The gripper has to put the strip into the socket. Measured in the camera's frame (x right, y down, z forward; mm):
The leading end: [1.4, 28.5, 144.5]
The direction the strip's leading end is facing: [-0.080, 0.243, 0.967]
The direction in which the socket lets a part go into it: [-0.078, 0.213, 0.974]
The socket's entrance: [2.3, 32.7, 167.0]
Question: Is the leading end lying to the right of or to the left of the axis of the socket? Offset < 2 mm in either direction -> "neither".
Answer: left
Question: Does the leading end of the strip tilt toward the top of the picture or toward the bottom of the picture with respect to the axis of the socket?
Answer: down
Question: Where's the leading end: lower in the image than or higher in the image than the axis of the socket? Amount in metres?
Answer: 0.0007 m lower
